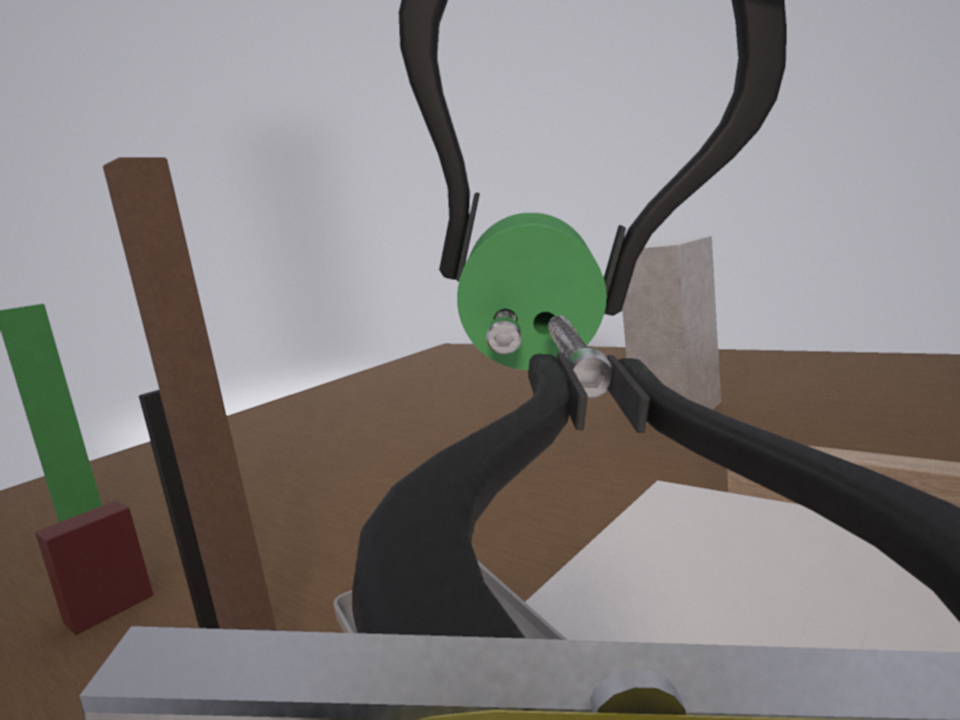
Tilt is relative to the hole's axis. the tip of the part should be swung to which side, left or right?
right

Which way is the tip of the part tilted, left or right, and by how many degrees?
Left, 5.6 degrees

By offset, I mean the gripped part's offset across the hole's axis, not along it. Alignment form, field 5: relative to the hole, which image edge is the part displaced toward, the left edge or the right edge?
Right edge

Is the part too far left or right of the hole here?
right

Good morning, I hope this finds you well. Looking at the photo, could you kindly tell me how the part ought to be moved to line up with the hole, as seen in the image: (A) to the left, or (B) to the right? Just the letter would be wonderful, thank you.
A

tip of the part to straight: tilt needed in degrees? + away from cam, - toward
-2.7°

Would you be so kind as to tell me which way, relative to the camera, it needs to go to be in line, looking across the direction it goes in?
Away from the camera
